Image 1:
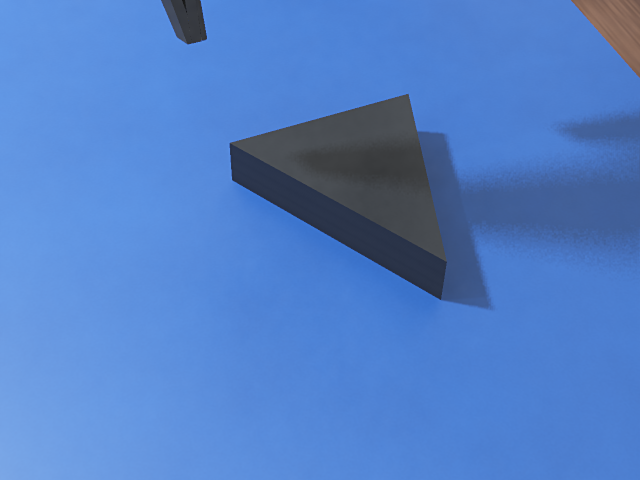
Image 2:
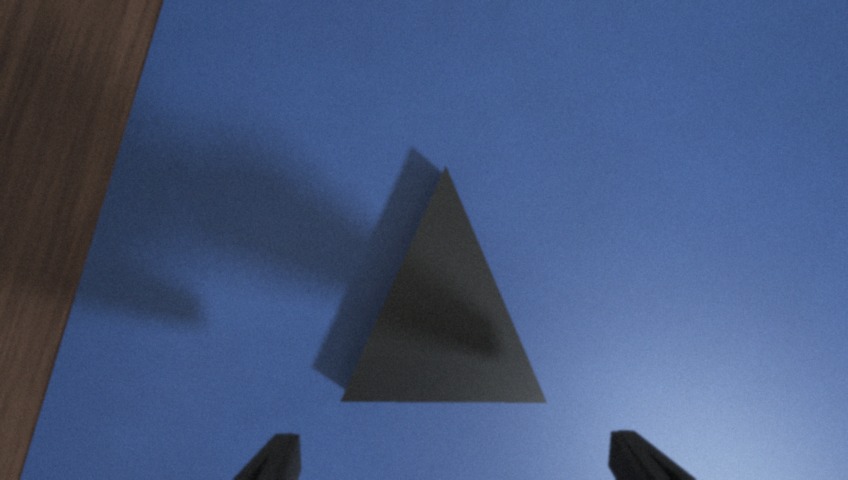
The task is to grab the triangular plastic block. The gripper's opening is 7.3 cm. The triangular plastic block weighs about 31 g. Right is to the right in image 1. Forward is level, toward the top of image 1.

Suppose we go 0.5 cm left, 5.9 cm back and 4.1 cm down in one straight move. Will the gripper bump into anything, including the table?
Yes
